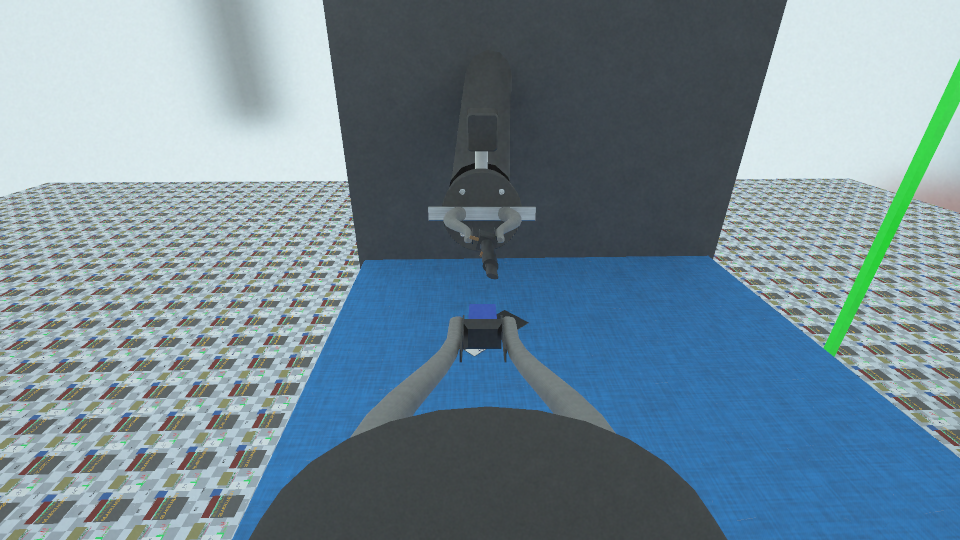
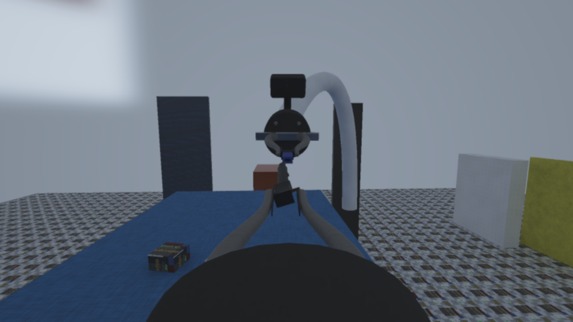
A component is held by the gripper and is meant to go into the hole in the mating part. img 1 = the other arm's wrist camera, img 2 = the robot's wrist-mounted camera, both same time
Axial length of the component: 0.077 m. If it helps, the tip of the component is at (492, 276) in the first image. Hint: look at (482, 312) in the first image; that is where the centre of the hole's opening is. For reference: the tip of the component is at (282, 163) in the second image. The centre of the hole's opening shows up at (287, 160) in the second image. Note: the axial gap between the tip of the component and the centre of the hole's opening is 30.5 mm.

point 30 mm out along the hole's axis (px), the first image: (482, 288)
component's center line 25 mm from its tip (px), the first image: (489, 261)
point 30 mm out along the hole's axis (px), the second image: (287, 169)
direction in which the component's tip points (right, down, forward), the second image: [-0.03, -0.28, 0.96]
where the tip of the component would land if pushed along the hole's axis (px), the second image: (282, 154)
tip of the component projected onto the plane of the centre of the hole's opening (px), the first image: (494, 298)
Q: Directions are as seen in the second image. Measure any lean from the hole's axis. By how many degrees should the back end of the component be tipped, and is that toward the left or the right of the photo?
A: 2°, toward the left.
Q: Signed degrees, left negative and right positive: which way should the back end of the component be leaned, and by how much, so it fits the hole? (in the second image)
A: -2°
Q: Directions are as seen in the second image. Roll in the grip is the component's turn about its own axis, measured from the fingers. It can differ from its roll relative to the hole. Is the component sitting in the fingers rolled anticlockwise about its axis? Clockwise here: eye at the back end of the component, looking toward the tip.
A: yes
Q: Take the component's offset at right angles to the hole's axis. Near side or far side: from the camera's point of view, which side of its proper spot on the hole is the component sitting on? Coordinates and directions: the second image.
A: Near side
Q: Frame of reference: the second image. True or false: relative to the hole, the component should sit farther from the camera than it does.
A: True
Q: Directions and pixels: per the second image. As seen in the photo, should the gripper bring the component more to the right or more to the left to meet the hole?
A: It should bring it more to the right.
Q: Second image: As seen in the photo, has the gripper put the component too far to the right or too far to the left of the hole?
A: It has put it too far to the left.
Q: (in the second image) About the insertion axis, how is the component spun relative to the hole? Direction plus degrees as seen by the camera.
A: CCW 17°
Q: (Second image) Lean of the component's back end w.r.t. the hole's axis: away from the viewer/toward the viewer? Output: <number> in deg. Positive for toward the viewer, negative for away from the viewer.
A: 1
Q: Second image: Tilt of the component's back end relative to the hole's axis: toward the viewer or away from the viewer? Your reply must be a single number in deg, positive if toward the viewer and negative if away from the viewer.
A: 1
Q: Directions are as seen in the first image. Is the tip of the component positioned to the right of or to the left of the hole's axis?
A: right
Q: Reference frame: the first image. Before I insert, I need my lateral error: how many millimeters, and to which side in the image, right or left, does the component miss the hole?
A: 5.4 mm, right
